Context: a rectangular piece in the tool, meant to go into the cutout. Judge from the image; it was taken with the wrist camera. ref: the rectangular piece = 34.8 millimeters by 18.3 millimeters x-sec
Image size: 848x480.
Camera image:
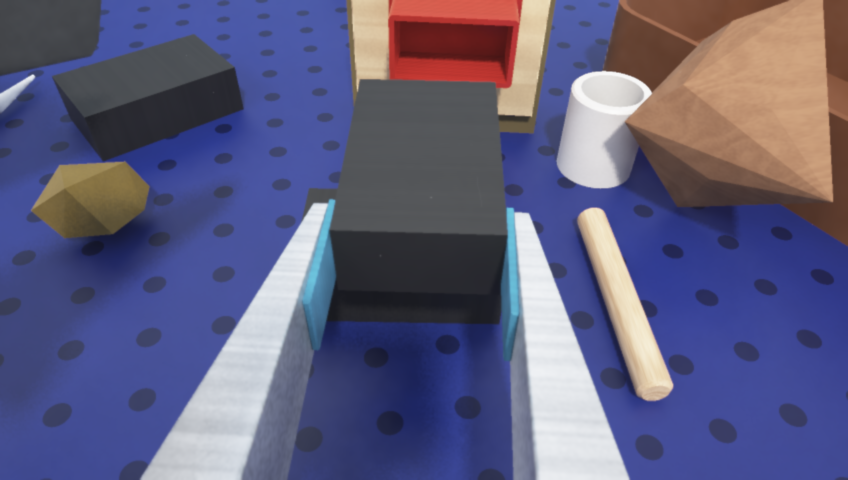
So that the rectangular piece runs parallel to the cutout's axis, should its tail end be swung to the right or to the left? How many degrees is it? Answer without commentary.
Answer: left, 2°
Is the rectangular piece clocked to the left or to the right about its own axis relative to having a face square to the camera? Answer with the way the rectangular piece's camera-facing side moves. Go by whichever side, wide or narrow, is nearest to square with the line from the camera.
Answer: left
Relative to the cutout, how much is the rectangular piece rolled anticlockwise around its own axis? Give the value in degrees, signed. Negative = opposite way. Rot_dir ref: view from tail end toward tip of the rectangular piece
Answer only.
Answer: 1
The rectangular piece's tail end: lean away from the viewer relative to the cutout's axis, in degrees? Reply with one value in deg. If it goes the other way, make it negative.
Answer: 2
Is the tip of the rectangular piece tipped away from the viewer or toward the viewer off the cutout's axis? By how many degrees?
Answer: toward, 2°
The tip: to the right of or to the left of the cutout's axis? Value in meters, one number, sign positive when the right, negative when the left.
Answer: -0.0055
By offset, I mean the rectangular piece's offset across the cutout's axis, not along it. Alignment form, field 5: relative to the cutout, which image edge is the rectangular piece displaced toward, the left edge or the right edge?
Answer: Left edge
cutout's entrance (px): (451, 53)
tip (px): (427, 110)
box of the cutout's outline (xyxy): [393, 20, 513, 83]
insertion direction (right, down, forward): [0.07, -0.69, 0.72]
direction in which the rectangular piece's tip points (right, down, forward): [0.04, -0.72, 0.70]
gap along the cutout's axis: 0.0342 m
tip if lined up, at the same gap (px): (447, 113)
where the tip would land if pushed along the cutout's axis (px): (434, 50)
